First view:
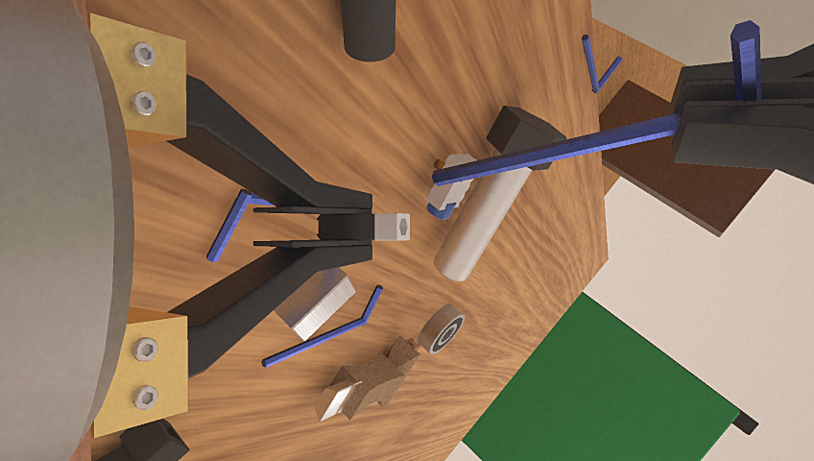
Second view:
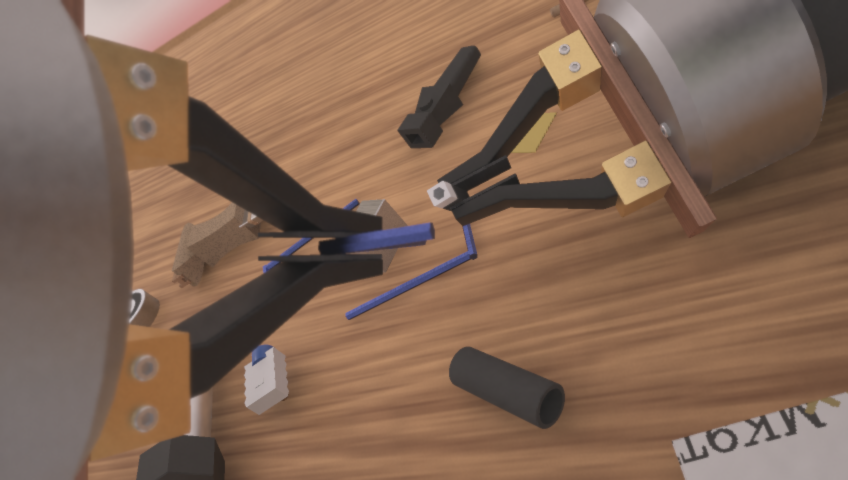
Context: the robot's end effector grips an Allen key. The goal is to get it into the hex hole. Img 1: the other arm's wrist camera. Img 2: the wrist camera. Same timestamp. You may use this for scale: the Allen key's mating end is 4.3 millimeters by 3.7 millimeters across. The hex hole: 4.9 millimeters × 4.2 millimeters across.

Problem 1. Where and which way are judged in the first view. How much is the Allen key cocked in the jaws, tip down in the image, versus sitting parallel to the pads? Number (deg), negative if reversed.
2
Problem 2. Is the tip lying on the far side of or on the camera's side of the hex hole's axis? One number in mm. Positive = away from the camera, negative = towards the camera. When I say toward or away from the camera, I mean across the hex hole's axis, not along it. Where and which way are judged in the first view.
12.7
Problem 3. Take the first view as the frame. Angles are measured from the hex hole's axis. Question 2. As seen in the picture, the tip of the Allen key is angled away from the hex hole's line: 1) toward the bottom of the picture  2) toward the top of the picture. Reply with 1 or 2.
1
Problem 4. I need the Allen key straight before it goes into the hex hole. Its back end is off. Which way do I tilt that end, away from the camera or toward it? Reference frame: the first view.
Away from the camera.
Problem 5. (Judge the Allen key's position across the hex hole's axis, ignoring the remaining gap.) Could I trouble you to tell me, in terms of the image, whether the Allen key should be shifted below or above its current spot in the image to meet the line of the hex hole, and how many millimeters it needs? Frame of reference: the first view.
Below, 12.3 mm
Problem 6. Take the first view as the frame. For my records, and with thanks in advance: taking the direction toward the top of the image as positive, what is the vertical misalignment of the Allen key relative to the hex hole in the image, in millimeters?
+12.3 mm
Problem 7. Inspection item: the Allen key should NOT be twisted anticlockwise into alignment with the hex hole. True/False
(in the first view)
False
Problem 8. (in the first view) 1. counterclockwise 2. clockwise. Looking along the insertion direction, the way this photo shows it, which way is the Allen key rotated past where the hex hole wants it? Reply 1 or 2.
2
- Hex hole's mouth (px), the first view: (403, 227)
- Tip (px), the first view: (434, 178)
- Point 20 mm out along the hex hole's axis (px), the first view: (480, 227)
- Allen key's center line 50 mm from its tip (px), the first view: (632, 133)
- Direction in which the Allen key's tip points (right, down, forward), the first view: [-0.86, 0.15, 0.49]
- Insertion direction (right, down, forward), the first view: [-0.91, -0.01, 0.42]
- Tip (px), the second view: (421, 240)
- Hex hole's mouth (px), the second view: (438, 193)
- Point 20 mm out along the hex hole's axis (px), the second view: (413, 184)
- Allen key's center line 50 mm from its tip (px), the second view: (367, 244)
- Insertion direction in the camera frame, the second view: [0.43, 0.07, 0.90]
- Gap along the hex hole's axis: 3.5 mm
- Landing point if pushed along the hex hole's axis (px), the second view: (426, 240)
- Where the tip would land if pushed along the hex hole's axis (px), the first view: (422, 179)
